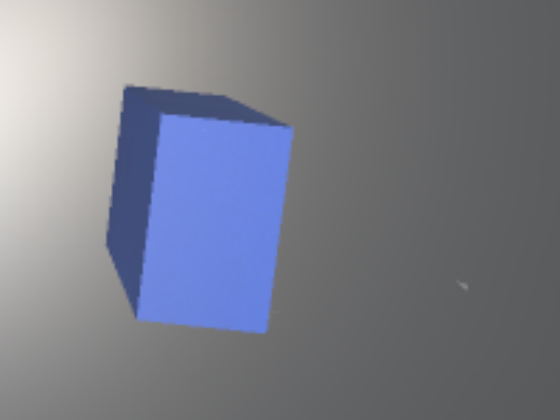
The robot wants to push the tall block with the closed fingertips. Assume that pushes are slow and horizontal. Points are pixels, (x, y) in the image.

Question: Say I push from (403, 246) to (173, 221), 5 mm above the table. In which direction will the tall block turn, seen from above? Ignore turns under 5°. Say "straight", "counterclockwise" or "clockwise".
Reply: clockwise
